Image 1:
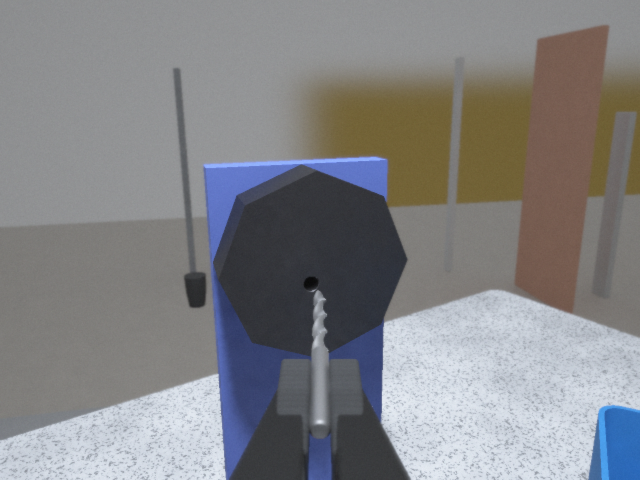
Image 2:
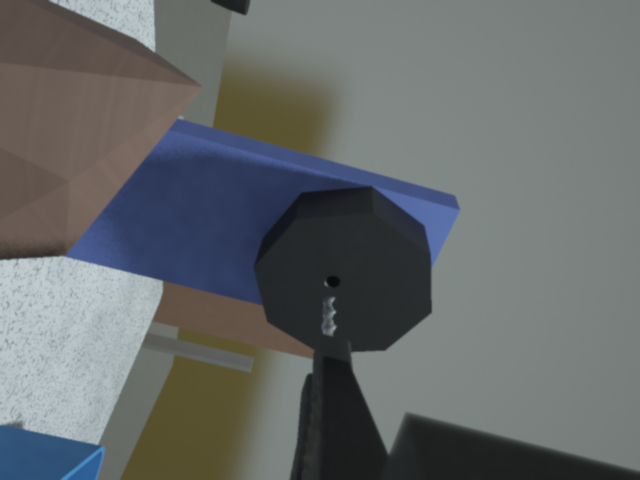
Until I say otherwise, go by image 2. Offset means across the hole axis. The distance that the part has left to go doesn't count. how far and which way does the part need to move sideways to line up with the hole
1 mm right
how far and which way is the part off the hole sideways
1 mm left
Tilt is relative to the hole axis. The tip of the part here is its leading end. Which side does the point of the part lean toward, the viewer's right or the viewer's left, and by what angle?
The viewer's left, 2°
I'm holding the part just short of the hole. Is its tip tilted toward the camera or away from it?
Away from the camera.
